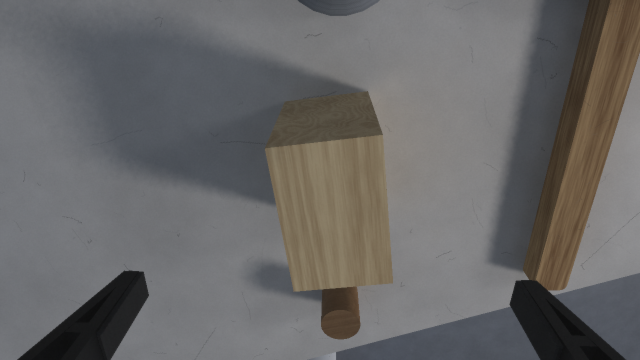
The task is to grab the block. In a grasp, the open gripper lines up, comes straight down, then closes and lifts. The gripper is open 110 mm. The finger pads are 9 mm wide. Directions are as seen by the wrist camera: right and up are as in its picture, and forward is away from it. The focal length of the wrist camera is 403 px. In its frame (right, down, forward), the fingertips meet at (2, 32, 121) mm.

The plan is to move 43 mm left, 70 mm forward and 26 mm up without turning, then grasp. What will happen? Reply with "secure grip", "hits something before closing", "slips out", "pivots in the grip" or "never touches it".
hits something before closing

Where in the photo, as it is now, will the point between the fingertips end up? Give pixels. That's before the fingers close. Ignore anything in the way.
(235, 194)

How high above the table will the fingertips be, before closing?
53 mm

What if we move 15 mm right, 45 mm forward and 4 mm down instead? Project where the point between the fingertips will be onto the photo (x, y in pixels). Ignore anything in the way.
(361, 268)

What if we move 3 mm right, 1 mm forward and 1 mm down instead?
(336, 289)

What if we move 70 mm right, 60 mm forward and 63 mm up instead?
(479, 112)

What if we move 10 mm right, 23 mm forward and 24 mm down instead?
(354, 337)
